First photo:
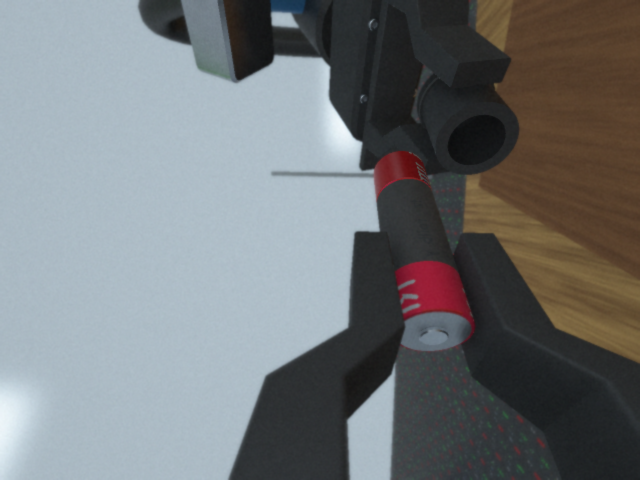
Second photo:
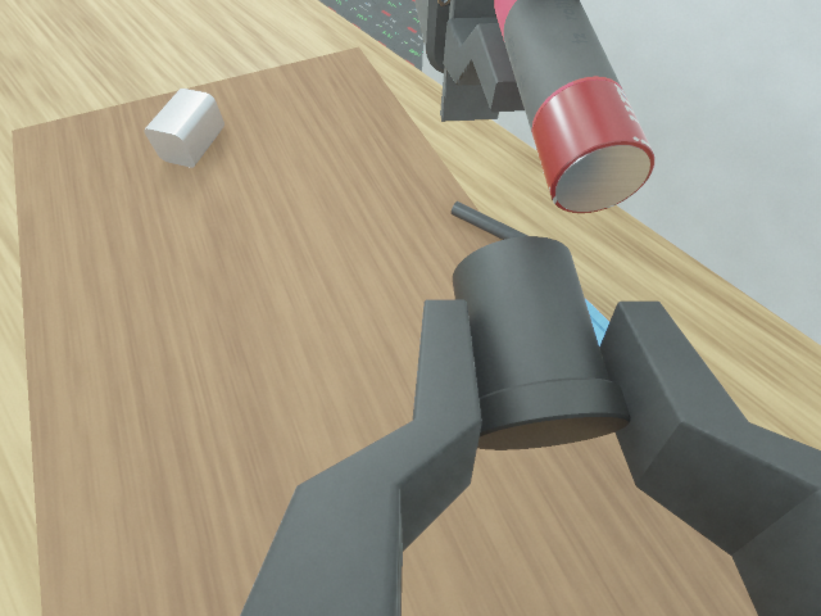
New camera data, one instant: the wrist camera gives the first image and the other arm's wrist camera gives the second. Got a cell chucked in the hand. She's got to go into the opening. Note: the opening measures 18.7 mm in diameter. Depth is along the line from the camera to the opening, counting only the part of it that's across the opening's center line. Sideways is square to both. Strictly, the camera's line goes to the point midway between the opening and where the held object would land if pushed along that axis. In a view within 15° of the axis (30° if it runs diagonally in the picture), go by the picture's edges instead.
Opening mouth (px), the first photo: [476, 141]
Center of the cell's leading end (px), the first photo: [398, 173]
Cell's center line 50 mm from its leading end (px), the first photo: [421, 280]
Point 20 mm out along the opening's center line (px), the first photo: [493, 173]
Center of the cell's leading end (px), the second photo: [601, 181]
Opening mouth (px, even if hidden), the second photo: [510, 272]
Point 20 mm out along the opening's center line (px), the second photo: [495, 204]
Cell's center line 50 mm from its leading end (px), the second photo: [542, 28]
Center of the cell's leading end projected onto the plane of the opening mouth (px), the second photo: [606, 194]
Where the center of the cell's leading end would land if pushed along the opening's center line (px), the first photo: [397, 168]
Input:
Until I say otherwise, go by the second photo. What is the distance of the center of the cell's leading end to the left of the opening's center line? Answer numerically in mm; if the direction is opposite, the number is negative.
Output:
-21.6
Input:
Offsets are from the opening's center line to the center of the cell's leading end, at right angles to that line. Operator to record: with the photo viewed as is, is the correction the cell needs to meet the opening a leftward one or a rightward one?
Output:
Leftward
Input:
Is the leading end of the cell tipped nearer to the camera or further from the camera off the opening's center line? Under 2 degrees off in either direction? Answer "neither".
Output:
neither
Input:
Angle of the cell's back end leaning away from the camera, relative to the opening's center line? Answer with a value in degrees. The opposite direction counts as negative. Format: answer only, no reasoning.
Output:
1.5
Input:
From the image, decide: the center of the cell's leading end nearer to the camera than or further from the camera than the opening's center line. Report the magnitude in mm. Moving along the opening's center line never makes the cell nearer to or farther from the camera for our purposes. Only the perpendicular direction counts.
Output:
Nearer, 17.1 mm
